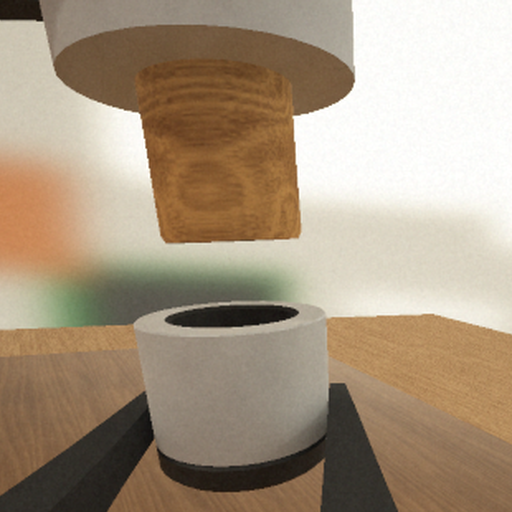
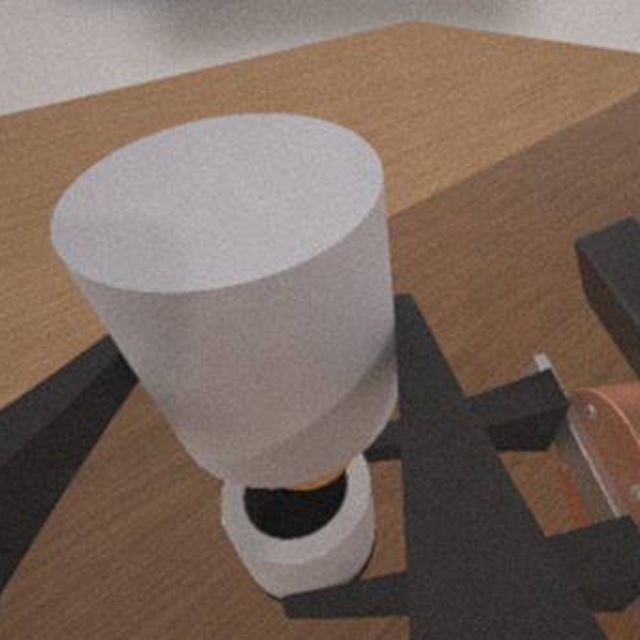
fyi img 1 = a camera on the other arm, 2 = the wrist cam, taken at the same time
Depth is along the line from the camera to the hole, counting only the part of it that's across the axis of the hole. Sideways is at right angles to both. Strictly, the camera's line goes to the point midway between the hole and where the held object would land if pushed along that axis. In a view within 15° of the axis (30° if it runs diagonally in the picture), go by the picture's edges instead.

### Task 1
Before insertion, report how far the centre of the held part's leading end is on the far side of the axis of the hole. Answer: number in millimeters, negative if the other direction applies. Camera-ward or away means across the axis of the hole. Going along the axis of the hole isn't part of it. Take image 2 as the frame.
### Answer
2.2
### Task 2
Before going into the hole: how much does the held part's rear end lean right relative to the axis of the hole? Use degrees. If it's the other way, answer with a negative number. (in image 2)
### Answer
-1.8
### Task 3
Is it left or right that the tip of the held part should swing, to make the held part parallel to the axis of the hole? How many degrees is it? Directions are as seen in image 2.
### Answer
Left, 1.8°
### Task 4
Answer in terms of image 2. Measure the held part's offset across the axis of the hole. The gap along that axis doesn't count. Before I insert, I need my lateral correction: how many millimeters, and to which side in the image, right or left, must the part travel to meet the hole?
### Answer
7.1 mm, left
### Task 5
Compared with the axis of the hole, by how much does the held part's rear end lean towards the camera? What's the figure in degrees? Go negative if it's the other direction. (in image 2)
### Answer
1.0
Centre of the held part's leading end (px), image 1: (234, 240)
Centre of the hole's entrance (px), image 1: (233, 314)
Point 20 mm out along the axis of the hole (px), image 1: (224, 227)
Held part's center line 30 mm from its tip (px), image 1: (215, 79)
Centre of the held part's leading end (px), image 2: (309, 443)
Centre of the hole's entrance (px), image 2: (296, 487)
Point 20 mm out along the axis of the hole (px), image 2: (284, 452)
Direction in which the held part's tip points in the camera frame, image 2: [0.03, 0.71, 0.71]
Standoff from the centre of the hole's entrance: 17.2 mm
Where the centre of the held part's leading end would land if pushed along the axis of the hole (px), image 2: (316, 473)
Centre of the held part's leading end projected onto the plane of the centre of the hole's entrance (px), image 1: (242, 319)
